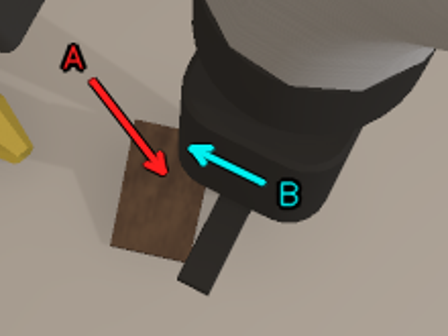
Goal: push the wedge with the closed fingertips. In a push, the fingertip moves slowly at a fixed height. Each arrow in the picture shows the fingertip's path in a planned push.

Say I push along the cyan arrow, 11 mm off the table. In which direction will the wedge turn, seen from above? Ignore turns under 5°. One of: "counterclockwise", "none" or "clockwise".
counterclockwise
